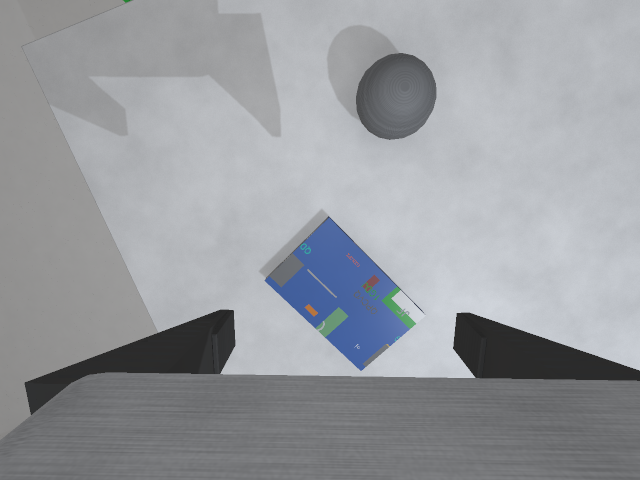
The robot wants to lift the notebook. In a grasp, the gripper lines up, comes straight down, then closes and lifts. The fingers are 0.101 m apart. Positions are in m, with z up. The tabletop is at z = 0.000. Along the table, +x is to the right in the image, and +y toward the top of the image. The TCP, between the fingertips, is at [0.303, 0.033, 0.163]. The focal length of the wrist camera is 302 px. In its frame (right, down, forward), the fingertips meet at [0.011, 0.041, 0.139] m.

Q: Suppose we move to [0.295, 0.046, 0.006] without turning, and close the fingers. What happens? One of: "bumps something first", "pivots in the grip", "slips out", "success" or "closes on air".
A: slips out

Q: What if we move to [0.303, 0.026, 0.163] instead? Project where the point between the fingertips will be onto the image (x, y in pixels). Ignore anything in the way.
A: [343, 342]

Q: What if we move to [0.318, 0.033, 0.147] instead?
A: [369, 314]

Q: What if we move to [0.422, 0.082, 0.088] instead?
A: [515, 208]

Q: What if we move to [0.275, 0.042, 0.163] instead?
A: [281, 311]

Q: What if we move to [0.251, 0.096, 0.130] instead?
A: [242, 188]

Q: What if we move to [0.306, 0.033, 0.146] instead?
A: [346, 313]

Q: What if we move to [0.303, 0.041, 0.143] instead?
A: [341, 296]

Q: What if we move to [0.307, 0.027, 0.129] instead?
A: [346, 310]
